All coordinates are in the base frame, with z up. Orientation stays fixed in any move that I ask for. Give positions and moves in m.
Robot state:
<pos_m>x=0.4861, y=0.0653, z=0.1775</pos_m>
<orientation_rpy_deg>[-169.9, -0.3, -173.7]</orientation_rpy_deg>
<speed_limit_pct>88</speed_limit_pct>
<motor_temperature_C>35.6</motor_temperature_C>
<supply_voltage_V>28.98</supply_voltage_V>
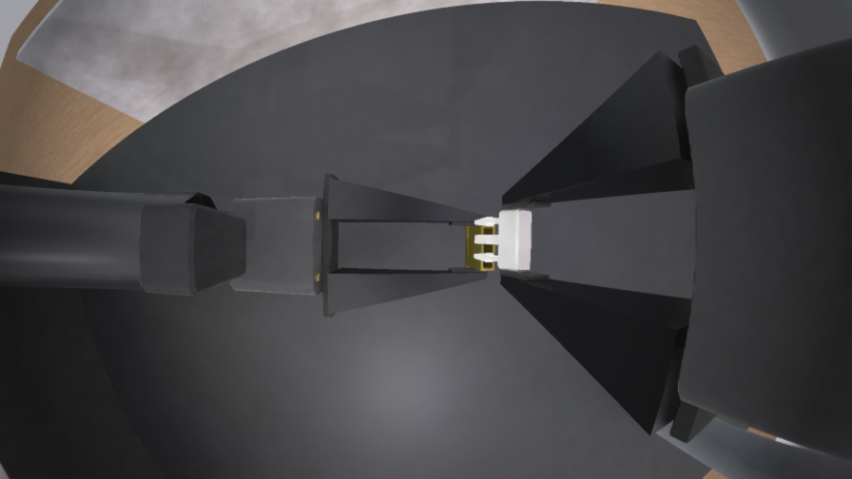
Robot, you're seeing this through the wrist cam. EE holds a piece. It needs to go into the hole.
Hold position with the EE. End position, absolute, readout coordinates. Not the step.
x=0.4861, y=0.0653, z=0.1775
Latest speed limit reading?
88%
